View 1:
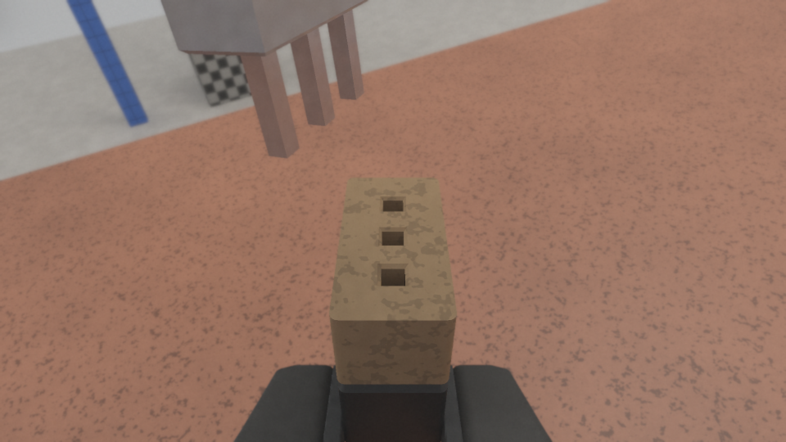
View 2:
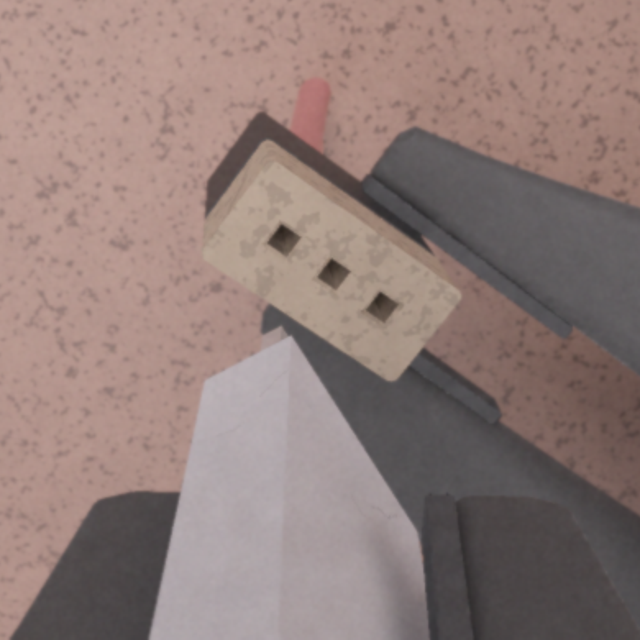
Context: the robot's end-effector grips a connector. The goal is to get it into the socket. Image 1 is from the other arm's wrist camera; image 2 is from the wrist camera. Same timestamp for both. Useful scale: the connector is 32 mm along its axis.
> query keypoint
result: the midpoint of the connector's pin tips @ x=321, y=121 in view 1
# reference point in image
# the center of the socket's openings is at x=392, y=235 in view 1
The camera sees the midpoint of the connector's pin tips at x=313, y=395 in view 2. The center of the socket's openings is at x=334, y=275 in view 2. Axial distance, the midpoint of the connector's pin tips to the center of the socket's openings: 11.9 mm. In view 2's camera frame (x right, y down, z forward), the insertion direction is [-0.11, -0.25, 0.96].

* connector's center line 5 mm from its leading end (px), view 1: x=308, y=54
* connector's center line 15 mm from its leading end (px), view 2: x=314, y=533
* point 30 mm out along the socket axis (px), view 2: x=400, y=470
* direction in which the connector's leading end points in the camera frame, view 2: [-0.02, -0.31, 0.95]
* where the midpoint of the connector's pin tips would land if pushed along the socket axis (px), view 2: x=300, y=330
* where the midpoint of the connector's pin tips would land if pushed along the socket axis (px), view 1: x=333, y=240

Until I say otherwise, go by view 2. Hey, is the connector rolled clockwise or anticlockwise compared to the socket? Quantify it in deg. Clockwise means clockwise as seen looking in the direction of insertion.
23.3° clockwise

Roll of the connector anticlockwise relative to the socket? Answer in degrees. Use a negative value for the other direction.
-23.3

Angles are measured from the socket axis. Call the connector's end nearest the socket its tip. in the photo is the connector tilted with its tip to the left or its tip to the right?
right

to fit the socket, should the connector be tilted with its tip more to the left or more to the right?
left

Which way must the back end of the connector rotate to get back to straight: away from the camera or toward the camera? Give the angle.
Toward the camera, 2.1°

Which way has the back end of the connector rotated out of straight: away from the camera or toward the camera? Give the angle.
Away from the camera, 2.1°

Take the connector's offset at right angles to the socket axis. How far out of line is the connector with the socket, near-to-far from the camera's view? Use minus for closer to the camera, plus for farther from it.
+3.9 mm

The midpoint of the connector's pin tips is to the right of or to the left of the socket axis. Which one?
left
